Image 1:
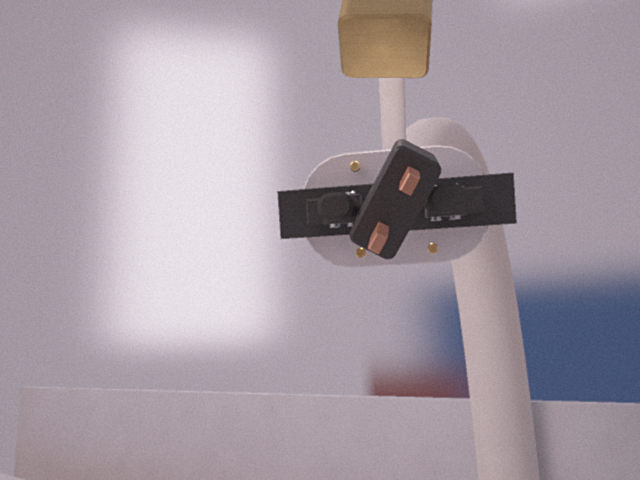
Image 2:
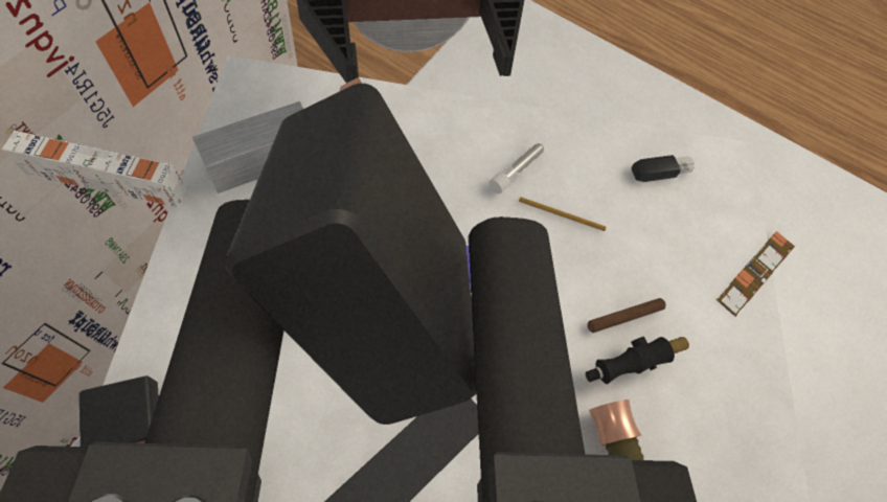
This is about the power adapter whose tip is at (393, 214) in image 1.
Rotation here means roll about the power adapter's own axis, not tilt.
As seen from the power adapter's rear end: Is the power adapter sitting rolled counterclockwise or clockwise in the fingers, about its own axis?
counterclockwise
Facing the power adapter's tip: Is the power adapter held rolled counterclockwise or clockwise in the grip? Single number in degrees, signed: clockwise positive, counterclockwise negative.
32
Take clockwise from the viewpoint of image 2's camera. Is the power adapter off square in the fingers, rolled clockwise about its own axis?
no
